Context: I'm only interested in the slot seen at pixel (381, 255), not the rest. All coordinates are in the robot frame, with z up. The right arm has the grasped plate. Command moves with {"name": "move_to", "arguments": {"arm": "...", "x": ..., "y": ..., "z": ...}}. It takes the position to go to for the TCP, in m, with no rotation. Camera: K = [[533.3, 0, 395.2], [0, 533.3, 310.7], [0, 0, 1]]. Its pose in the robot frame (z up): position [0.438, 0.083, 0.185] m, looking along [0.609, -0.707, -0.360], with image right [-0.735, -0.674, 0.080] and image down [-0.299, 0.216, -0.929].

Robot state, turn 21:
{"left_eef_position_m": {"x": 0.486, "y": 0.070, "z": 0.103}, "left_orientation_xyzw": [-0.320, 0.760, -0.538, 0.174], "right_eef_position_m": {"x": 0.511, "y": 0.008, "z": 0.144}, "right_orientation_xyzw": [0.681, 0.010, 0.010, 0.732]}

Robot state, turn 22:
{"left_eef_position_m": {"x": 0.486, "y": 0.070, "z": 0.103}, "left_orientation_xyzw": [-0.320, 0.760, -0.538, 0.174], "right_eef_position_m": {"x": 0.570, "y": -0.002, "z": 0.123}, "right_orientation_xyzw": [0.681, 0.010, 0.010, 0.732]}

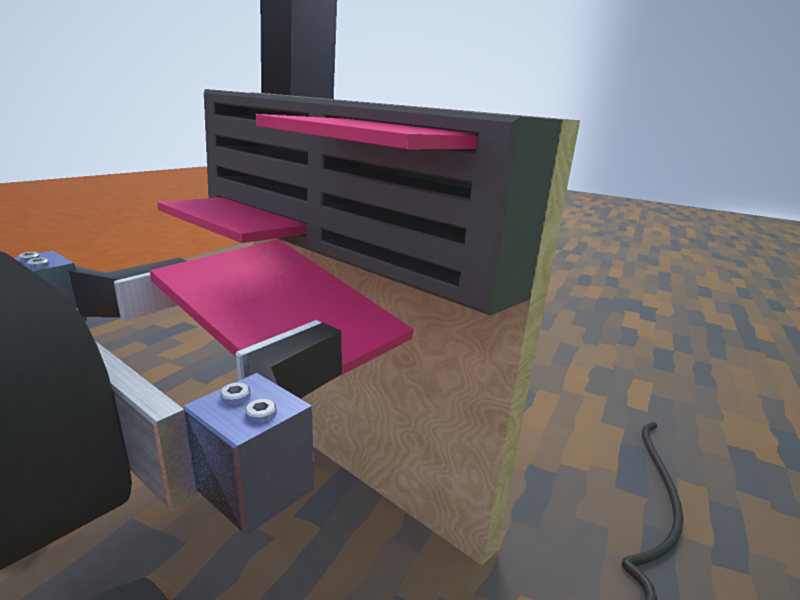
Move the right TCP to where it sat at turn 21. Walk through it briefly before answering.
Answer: Now at {"x": 0.570, "y": -0.002, "z": 0.123}
Move by {"x": -0.059, "y": 0.010, "z": 0.021}
x: 0.570 - 0.059 = 0.511
y: -0.002 + 0.010 = 0.008
z: 0.123 + 0.021 = 0.144
So: {"name": "move_to", "arguments": {"arm": "right", "x": 0.511, "y": 0.008, "z": 0.144}}
